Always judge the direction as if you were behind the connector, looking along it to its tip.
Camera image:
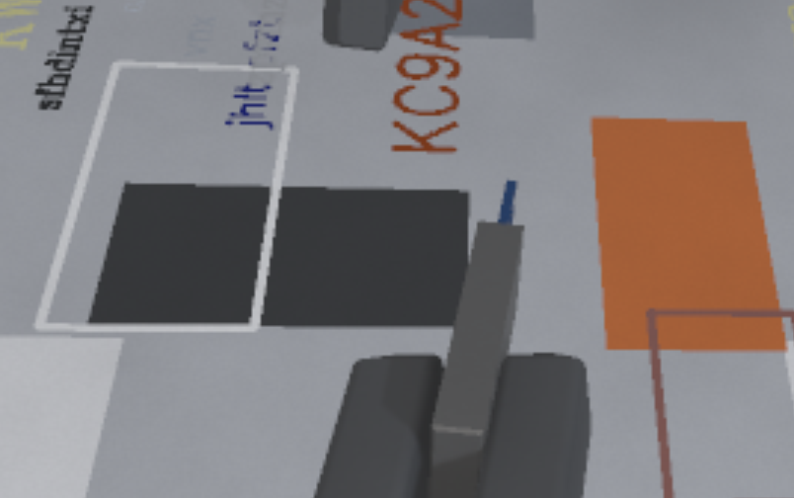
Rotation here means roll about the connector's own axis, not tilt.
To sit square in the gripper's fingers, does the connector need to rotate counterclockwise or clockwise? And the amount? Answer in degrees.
Counterclockwise, 9°
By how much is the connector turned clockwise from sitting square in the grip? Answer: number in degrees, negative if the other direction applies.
9
